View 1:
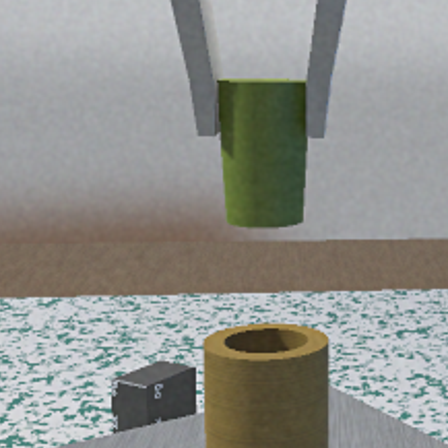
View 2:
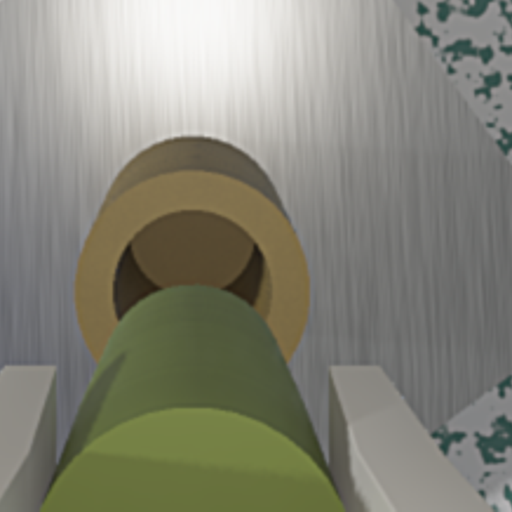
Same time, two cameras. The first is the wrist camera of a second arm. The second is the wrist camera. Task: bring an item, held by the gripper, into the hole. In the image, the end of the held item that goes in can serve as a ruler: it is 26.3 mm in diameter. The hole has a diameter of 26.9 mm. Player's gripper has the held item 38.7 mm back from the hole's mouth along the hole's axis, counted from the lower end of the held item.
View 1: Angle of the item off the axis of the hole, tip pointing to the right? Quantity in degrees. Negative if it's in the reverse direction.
0.0
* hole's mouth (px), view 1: [266, 340]
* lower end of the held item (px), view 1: [265, 221]
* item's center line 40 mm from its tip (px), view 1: [263, 92]
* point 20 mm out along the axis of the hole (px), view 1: [265, 279]
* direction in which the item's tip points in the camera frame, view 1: [-0.02, 0.99, 0.17]
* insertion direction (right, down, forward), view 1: [-0.02, 0.99, 0.17]
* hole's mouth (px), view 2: [192, 291]
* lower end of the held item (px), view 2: [192, 379]
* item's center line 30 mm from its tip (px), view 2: [192, 496]
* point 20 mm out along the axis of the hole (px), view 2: [192, 330]
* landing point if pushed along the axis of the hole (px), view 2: [192, 291]
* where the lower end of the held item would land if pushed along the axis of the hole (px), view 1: [266, 340]
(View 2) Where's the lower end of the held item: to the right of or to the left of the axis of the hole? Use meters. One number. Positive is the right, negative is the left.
0.000
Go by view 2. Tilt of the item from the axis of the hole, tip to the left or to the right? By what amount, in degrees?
0.0 degrees
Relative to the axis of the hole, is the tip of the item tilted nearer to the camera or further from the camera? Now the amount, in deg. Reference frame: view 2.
0.0 degrees
